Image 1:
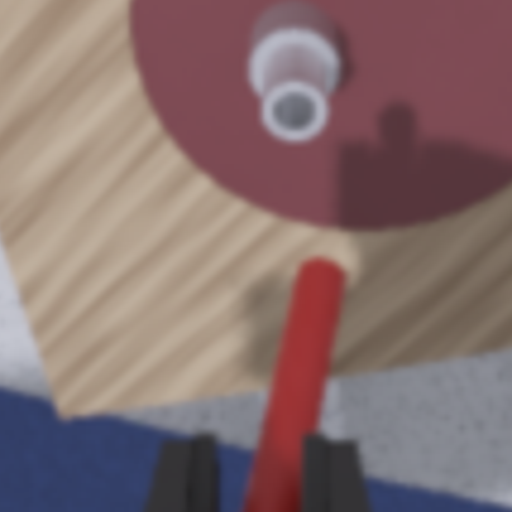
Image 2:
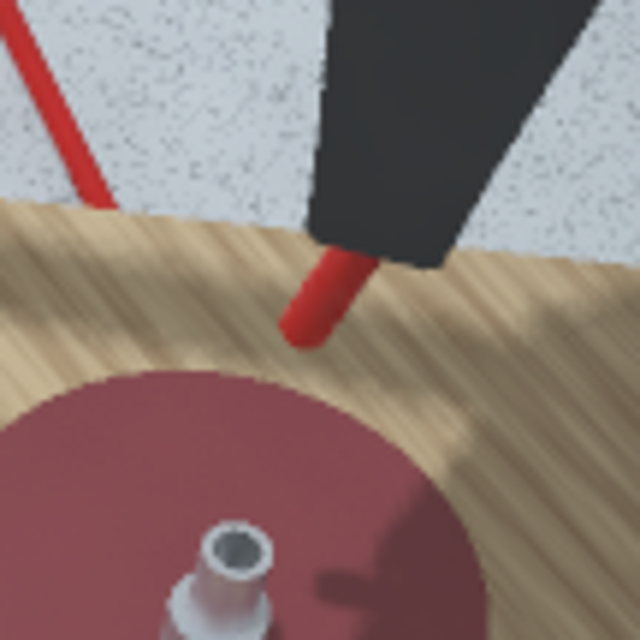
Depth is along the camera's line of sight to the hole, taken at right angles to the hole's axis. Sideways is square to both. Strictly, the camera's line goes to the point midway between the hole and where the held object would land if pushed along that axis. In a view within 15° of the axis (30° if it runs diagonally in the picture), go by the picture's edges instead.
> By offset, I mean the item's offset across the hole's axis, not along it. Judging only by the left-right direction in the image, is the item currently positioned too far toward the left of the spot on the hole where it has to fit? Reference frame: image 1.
No

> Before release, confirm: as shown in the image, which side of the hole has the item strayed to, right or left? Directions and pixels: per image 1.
Right

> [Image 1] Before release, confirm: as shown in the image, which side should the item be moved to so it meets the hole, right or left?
Left

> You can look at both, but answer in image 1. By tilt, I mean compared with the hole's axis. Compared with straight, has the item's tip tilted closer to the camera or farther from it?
Closer to the camera.

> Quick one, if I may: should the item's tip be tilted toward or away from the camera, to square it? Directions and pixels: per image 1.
Away

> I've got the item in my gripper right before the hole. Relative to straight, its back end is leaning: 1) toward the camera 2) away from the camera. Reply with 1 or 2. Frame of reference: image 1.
2

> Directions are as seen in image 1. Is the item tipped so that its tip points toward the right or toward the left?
Its tip points toward the right.

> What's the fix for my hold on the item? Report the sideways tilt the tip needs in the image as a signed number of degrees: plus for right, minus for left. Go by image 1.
-9°

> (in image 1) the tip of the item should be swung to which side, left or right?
left
